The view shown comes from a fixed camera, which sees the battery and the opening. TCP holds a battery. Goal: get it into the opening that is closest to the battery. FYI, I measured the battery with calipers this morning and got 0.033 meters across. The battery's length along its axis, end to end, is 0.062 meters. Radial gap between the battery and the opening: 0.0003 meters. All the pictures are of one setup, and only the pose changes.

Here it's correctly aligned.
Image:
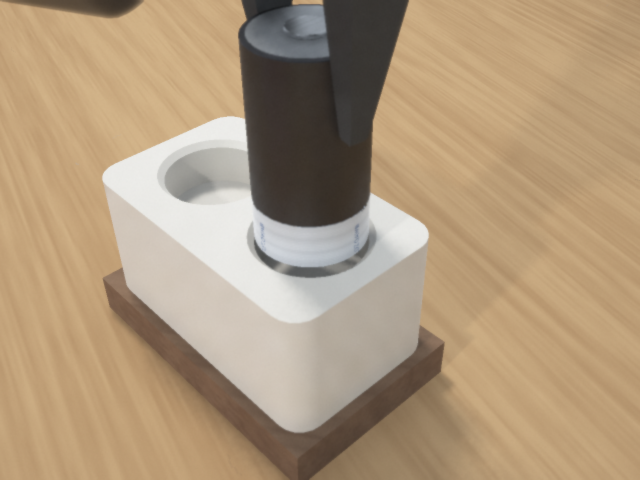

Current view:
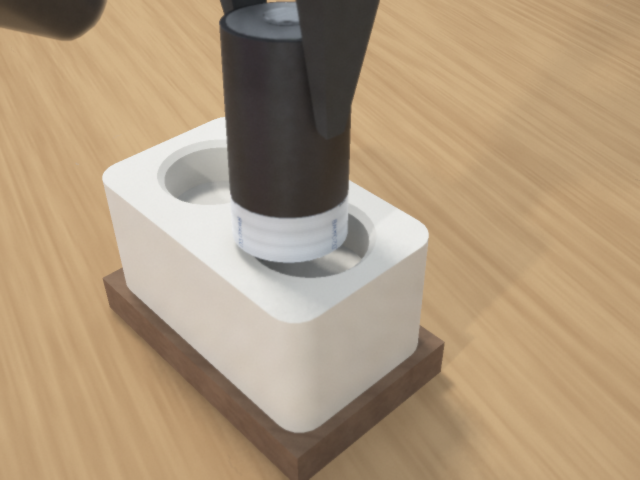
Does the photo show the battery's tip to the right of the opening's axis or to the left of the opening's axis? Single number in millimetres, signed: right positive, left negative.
-6.2

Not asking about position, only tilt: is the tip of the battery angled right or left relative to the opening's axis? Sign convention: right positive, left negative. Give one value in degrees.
-1.3

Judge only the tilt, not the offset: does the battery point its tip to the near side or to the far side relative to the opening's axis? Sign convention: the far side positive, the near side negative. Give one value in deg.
-6.6
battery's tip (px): x=290, y=230
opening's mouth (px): x=311, y=234
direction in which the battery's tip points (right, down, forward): [-0.01, 0.84, 0.54]

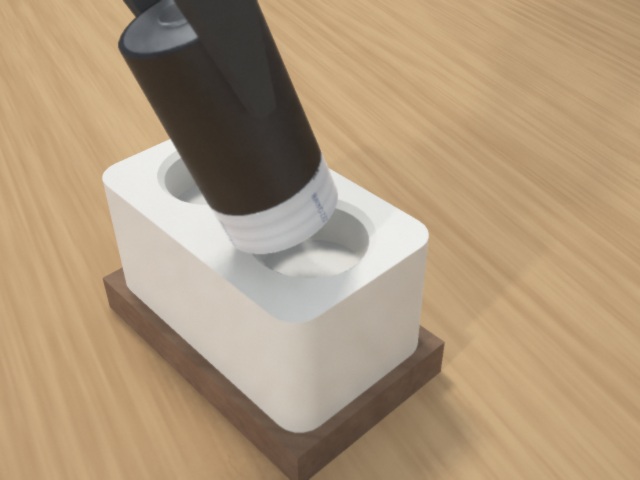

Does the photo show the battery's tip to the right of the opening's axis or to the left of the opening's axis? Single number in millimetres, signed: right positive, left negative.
-8.2

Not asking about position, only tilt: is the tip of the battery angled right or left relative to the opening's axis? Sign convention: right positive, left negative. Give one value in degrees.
18.7

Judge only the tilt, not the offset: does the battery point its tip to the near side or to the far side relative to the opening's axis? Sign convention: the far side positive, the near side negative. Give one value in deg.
2.0
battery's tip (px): x=281, y=211
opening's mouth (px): x=311, y=234
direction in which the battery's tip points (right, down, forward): [0.33, 0.70, 0.63]

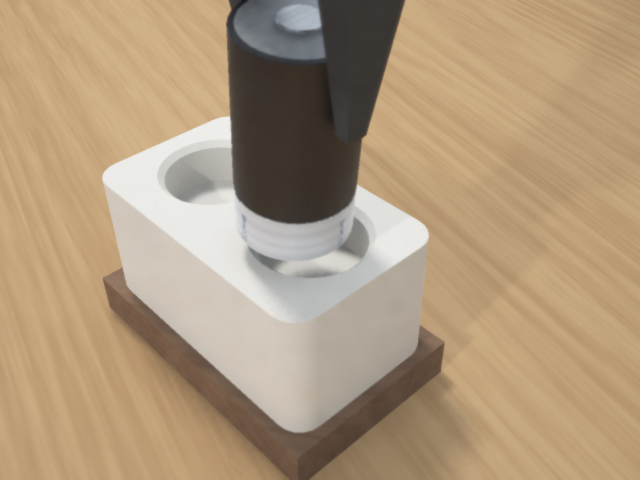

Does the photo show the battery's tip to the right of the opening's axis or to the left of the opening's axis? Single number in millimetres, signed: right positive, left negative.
-4.9

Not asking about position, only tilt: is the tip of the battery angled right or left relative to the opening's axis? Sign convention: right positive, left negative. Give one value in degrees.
-3.1

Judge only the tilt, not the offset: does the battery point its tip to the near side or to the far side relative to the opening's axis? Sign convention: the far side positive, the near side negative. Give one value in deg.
6.6
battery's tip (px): x=293, y=218
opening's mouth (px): x=311, y=234
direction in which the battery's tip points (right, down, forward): [-0.05, 0.70, 0.72]

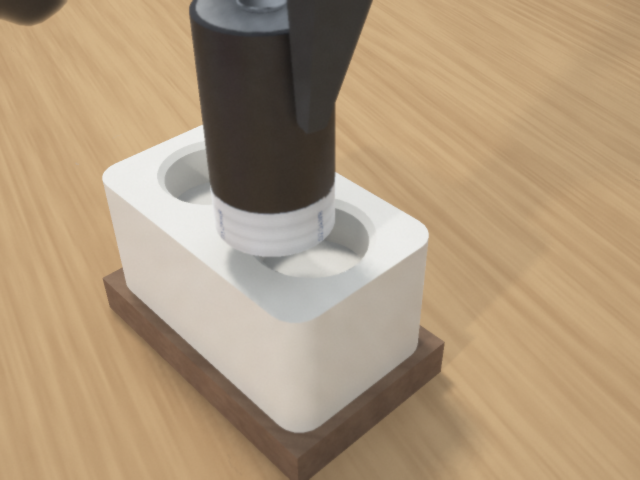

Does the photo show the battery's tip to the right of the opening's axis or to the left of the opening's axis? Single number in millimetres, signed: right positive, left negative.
-10.1

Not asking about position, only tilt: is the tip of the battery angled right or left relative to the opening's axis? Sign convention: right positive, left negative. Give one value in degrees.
0.0

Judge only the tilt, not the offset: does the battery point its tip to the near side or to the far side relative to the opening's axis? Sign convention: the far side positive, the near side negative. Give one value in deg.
0.0
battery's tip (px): x=275, y=218
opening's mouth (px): x=311, y=234
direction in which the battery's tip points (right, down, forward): [0.01, 0.77, 0.63]
